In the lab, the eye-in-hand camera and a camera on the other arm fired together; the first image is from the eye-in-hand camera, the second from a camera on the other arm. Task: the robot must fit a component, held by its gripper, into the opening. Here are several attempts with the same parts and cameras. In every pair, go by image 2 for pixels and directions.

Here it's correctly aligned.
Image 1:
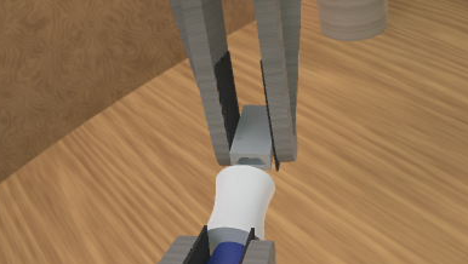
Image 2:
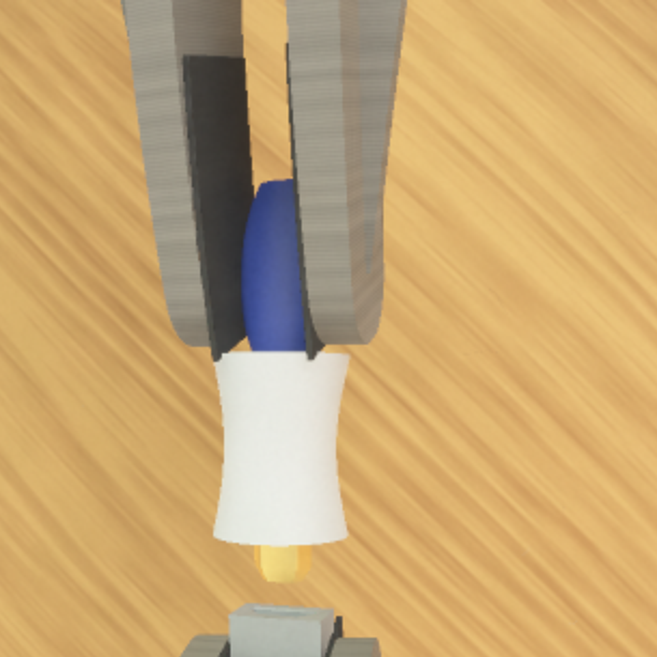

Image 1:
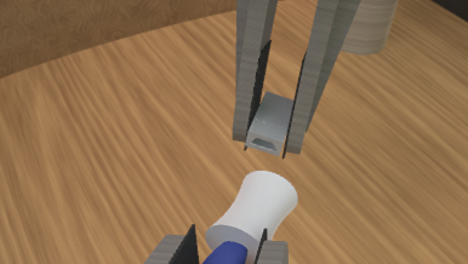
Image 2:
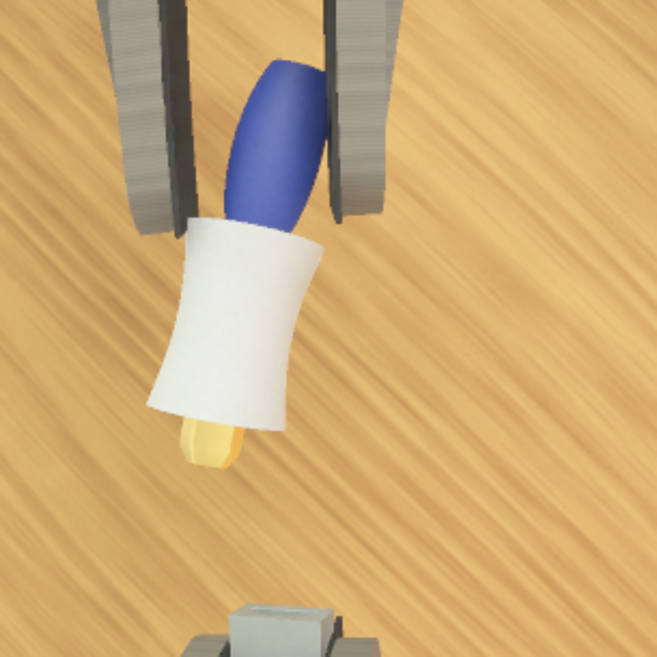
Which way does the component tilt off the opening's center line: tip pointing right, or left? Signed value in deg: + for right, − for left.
-11
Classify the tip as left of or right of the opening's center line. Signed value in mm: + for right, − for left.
-8
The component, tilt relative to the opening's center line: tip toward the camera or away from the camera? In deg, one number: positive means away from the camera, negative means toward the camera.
4

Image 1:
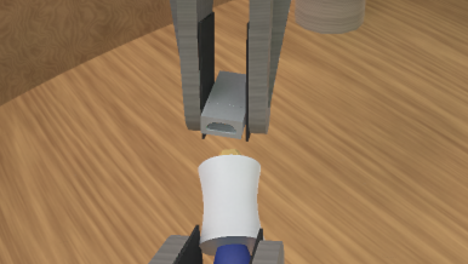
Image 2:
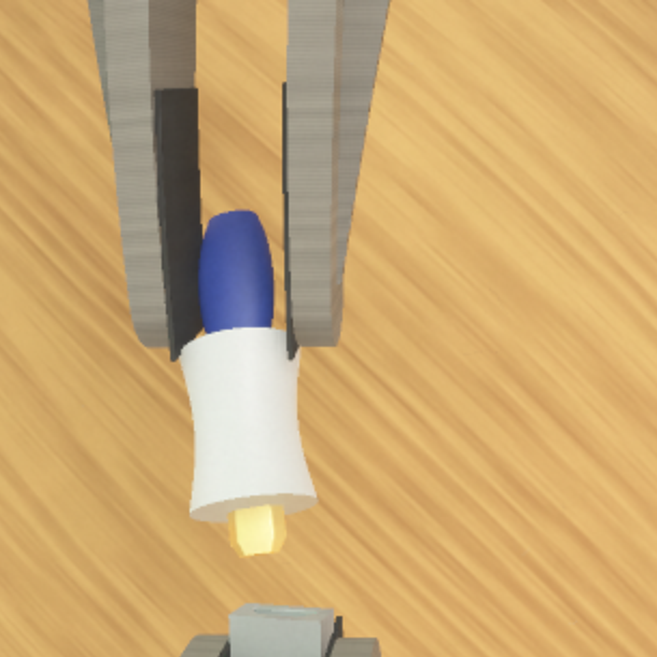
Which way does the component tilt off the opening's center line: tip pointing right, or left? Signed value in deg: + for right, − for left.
6
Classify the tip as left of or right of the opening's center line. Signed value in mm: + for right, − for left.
-3
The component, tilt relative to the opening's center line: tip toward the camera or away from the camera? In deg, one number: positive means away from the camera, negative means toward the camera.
-20

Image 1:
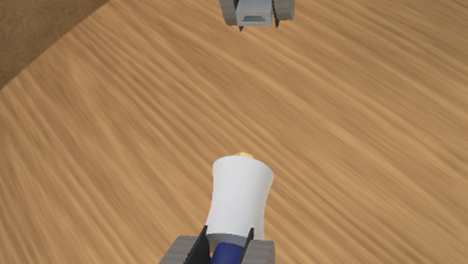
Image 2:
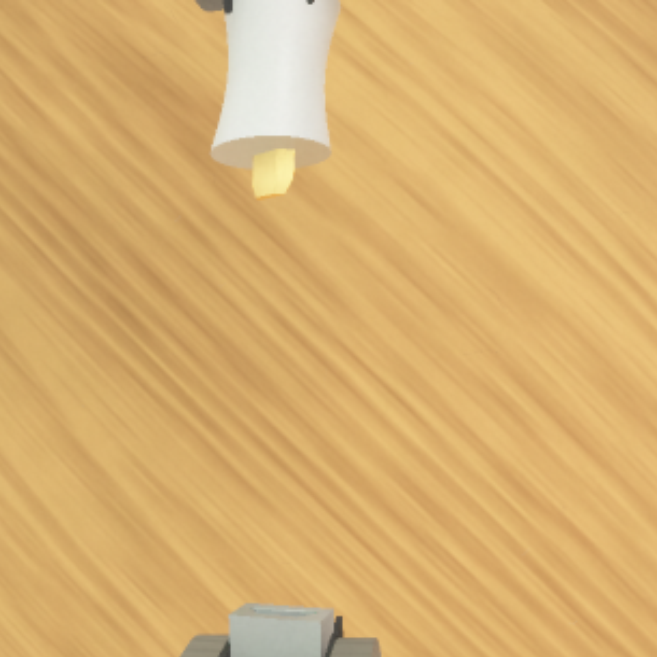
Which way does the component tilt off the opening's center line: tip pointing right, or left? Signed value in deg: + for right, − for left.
0
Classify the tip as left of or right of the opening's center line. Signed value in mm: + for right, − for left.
-2
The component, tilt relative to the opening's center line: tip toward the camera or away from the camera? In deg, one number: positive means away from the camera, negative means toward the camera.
0

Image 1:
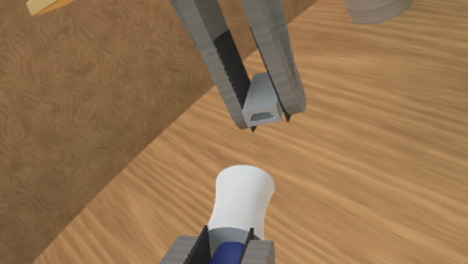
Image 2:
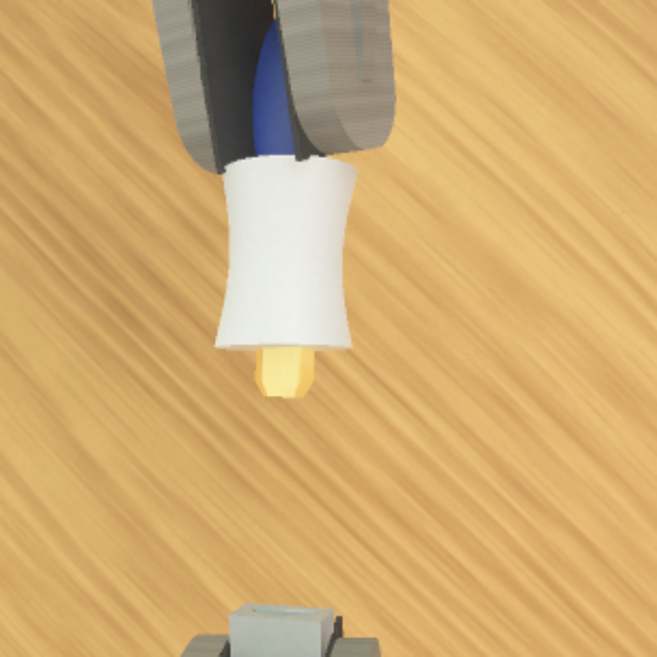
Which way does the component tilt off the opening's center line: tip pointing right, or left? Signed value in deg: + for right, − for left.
0
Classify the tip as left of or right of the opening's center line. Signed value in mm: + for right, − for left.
0
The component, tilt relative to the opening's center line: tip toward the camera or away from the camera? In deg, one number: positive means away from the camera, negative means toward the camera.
0

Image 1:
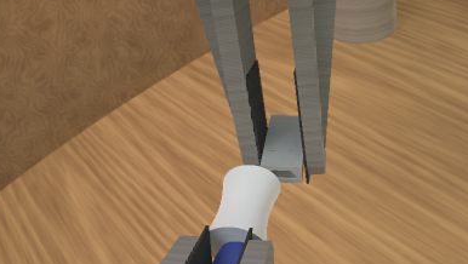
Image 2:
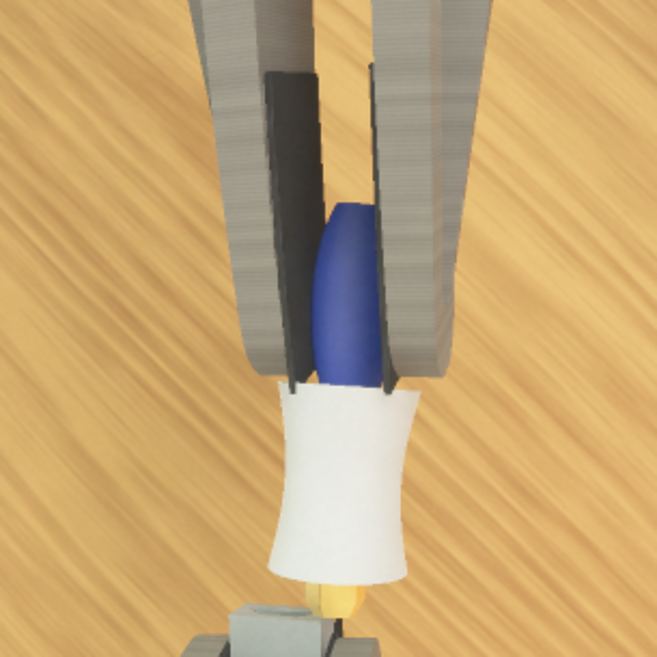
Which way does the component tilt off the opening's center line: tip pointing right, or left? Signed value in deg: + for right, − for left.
-3
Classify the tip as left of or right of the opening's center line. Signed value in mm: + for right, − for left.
6
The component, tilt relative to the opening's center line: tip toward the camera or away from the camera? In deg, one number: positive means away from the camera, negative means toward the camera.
1
